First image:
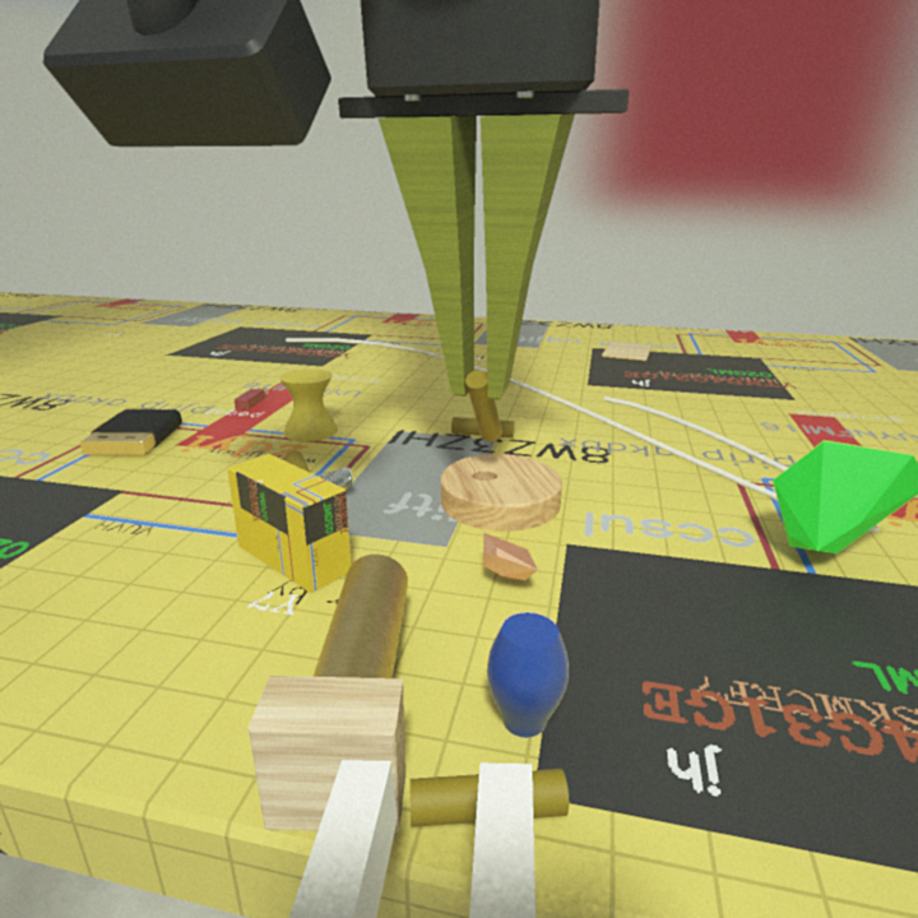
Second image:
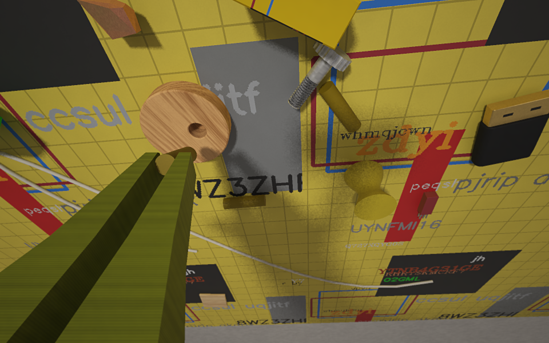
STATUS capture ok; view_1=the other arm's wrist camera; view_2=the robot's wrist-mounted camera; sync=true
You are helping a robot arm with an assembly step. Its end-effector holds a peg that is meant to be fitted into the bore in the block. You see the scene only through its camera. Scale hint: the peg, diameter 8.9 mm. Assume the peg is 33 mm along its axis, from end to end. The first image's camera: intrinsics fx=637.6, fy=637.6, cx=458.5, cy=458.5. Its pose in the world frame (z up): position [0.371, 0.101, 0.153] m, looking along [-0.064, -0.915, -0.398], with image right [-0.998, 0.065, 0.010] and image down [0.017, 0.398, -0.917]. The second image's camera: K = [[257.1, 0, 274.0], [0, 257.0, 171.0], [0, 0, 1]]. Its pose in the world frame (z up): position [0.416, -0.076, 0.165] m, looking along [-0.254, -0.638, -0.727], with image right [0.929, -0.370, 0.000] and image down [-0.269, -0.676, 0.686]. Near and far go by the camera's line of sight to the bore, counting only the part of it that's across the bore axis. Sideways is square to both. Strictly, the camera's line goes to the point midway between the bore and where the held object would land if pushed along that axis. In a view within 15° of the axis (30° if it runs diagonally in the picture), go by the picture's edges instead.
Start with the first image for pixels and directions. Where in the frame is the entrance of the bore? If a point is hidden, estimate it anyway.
(484, 474)
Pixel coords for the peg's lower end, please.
(491, 432)
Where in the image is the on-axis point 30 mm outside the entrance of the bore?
(486, 406)
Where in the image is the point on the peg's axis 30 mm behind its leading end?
(478, 383)
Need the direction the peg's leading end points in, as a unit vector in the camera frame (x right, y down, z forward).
[0.20, 0.58, 0.79]
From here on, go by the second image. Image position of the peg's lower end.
(188, 154)
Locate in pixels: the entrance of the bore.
(197, 131)
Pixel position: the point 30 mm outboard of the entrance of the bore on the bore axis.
(184, 166)
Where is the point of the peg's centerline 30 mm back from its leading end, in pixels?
(168, 163)
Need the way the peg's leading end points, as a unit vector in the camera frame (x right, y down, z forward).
[-0.04, -0.19, 0.98]
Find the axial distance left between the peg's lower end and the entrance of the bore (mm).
18 mm
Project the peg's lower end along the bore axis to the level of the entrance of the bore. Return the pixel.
(195, 135)
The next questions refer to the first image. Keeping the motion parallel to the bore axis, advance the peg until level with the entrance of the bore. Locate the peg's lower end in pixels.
(490, 472)
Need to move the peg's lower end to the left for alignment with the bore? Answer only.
Yes
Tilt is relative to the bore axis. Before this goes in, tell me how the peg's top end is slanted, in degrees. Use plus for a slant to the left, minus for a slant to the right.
+10°
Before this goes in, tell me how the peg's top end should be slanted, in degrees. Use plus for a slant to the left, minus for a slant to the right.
-10°
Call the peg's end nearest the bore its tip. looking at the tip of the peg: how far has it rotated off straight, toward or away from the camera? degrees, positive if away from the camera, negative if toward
+31°
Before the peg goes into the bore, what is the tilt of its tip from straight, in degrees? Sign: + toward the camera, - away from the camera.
-31°
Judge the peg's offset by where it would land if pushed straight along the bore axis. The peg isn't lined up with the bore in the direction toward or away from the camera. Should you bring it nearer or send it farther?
Nearer
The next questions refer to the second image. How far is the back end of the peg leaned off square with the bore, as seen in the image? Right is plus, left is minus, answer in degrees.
-12°
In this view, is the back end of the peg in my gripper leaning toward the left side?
Yes
